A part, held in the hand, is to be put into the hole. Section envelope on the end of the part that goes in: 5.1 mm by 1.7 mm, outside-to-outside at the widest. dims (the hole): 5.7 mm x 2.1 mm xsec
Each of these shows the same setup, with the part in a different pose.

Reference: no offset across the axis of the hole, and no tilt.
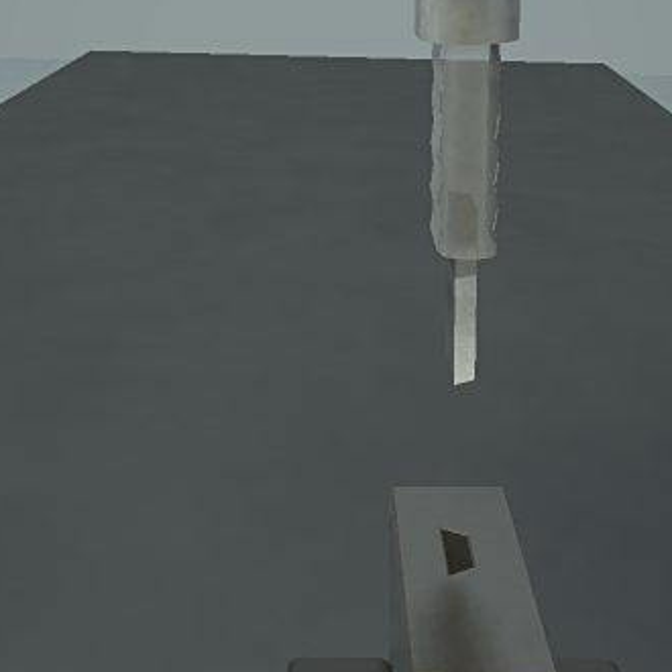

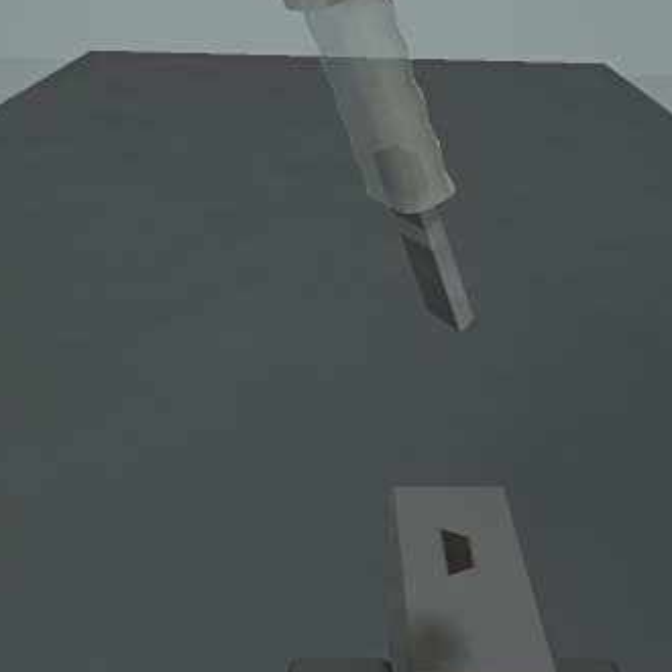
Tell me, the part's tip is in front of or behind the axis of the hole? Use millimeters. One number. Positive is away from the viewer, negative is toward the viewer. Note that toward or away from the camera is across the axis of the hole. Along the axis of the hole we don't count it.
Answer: -1.5
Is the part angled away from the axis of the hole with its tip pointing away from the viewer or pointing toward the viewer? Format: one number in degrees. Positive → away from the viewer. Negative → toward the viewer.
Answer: 6
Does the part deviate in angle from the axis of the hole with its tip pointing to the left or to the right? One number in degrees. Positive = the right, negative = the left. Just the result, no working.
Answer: 17
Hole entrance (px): (457, 549)

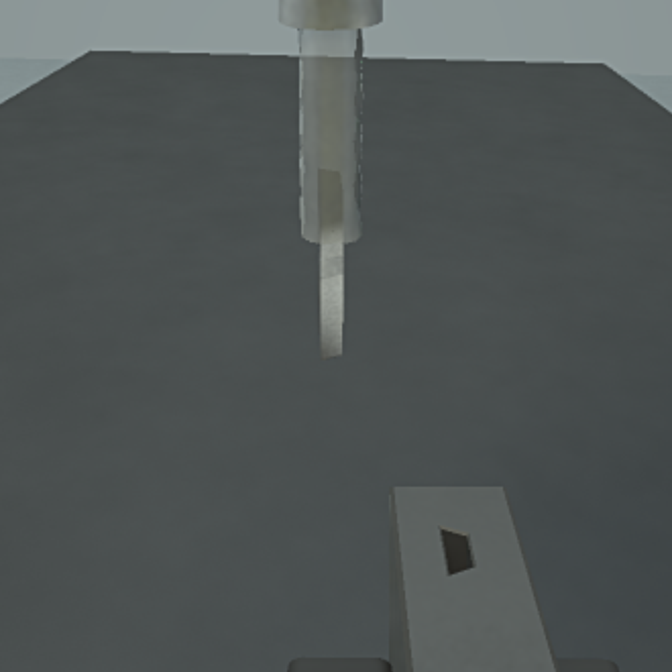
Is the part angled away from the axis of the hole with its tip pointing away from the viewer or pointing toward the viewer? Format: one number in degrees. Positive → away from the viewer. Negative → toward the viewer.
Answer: 7
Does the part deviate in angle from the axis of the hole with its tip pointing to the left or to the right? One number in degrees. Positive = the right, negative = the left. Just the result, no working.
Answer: -1
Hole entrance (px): (457, 549)

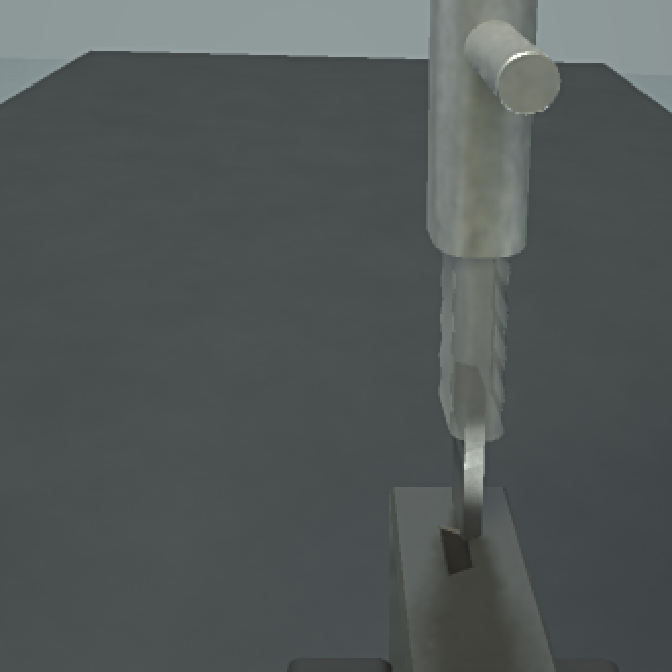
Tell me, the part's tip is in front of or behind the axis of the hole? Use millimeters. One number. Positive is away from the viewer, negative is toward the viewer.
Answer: 3.3
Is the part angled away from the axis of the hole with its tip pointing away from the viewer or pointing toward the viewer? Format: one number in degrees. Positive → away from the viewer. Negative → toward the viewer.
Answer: 3
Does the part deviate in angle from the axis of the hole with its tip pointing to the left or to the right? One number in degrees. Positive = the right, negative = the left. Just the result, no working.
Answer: -1
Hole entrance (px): (457, 549)

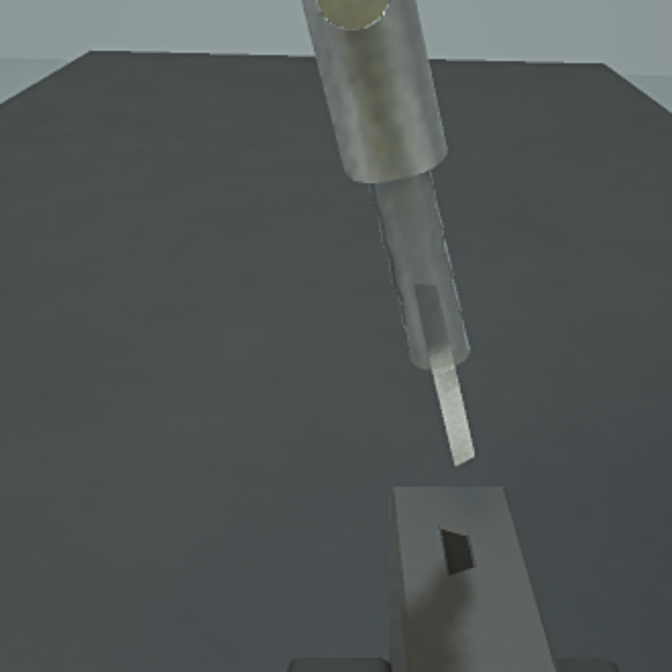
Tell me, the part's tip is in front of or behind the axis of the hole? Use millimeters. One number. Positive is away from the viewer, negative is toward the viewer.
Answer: 0.0
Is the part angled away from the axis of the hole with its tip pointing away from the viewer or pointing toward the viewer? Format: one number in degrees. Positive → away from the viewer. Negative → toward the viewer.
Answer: 12
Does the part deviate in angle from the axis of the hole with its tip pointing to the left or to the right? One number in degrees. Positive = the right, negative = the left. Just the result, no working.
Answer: 11
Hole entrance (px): (457, 549)

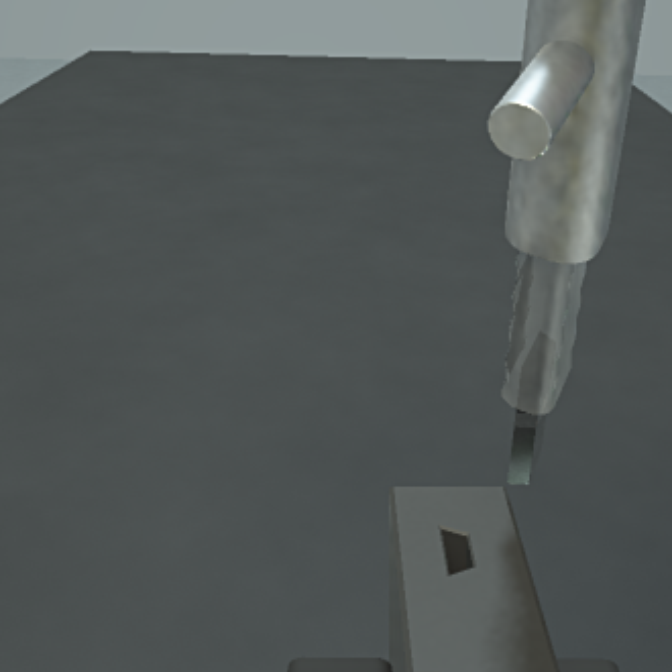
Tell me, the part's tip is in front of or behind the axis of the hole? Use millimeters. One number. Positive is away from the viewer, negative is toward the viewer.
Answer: 10.2
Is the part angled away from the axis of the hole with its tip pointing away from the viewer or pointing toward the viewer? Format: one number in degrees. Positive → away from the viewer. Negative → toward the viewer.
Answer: 15
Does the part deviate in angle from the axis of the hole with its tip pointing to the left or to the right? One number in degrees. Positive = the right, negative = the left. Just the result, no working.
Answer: -3
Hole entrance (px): (457, 549)

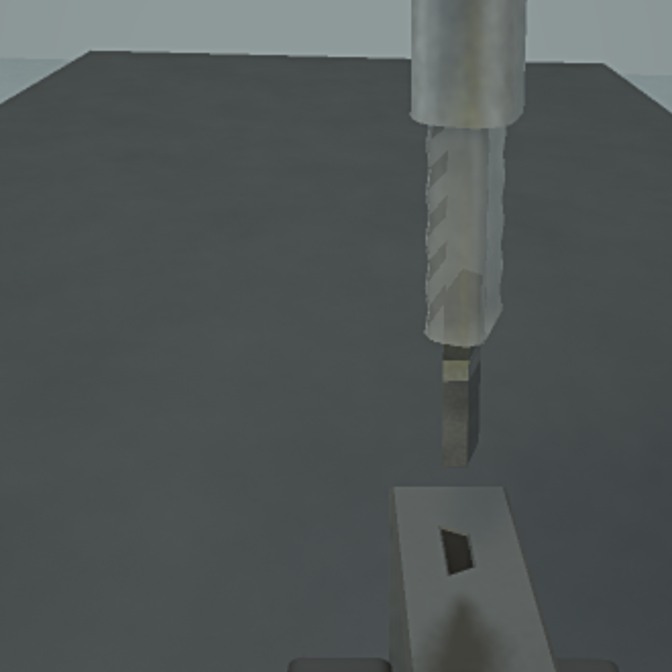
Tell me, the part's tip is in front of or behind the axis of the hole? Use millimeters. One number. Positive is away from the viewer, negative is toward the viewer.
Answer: -3.6
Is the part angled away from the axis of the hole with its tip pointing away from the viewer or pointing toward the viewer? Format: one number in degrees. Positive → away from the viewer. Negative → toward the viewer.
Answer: 0
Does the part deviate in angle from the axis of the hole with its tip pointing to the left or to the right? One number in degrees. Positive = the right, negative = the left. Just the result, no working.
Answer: 0
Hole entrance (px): (457, 549)

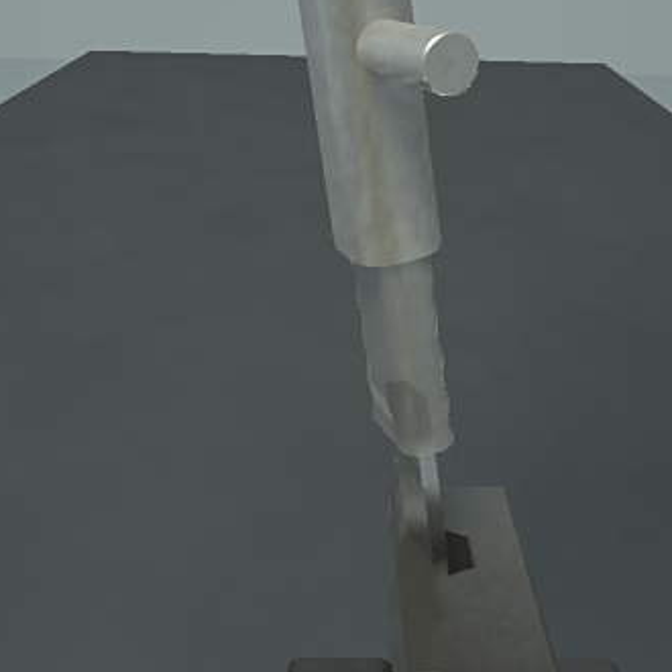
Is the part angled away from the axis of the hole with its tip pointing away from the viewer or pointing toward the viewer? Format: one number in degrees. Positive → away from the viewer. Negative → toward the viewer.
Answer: 1
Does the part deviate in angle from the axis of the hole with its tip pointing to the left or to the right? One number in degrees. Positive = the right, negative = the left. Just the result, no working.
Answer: 7
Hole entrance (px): (457, 549)
